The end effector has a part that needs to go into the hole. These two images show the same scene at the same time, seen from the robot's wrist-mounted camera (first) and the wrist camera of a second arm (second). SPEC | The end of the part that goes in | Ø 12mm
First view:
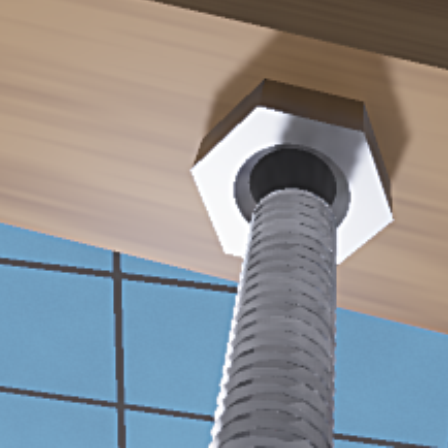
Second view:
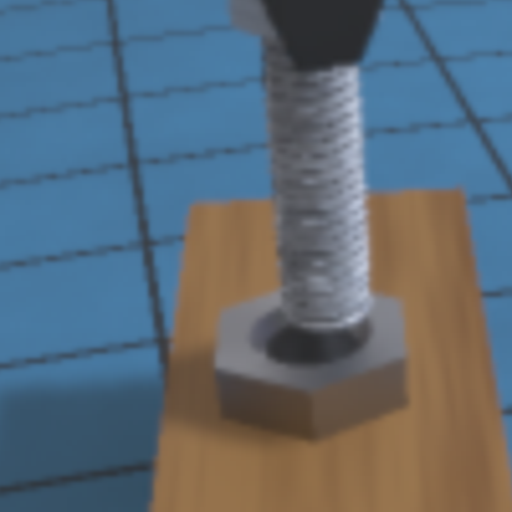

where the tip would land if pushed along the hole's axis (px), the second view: [327, 327]
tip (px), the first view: [294, 223]
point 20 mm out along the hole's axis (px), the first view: [276, 303]
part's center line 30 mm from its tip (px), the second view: [312, 98]
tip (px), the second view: [326, 308]
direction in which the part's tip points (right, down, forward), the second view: [0.00, 0.76, 0.65]
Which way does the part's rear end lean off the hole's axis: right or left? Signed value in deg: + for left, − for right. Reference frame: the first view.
-1
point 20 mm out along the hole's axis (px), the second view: [300, 197]
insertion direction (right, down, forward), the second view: [0.00, 0.75, 0.66]
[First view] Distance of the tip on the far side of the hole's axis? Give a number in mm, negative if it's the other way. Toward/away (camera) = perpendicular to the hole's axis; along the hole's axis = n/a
2
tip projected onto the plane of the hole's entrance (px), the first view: [295, 209]
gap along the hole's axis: 3 mm
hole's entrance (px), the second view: [310, 332]
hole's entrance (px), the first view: [291, 194]
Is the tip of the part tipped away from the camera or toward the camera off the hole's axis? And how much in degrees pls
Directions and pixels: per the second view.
toward, 1 degree
